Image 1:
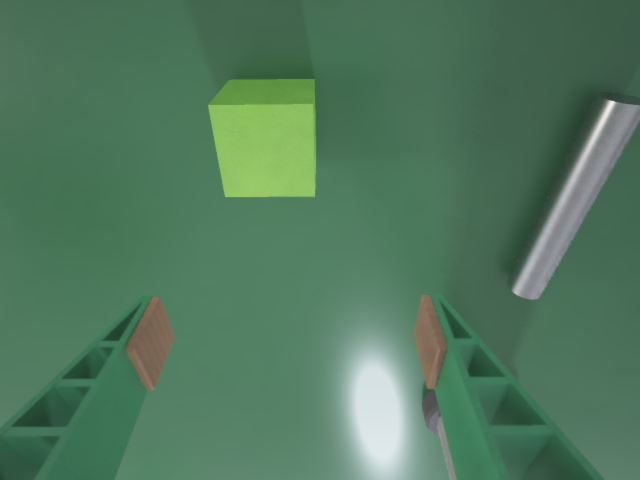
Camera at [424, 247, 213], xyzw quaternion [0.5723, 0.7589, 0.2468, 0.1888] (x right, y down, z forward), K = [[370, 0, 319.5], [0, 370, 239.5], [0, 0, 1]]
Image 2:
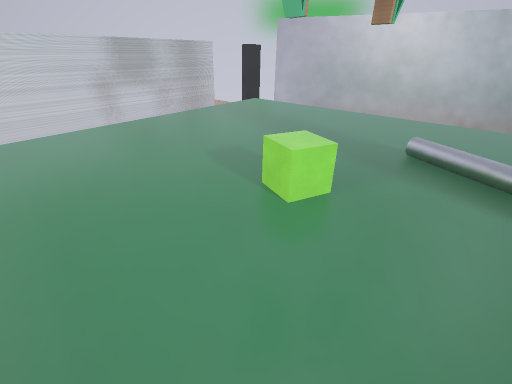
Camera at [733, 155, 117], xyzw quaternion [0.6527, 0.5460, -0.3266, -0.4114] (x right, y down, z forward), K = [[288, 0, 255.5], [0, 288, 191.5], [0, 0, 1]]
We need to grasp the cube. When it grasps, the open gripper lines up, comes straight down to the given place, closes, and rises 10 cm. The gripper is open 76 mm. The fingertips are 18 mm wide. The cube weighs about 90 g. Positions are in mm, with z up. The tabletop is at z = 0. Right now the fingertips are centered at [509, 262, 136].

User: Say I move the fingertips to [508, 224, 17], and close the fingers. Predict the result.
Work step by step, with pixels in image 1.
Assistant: Open fingertips: [170, 138] and [309, 136]
Their height above the table: 17 mm
Way in: a finger hits the cube at [311, 140].
Answer: A finger hits the cube on the way in.

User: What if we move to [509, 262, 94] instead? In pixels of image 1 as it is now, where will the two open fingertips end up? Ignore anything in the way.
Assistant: [203, 237] and [395, 235]

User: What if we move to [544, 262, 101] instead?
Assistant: [192, 308] and [366, 307]

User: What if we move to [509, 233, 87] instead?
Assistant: [133, 210] and [323, 208]

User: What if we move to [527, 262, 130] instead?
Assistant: [172, 338] and [392, 336]

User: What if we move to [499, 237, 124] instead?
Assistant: [98, 251] and [347, 249]

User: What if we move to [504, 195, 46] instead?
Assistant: [84, 136] and [247, 134]

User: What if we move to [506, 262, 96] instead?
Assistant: [202, 236] and [398, 234]
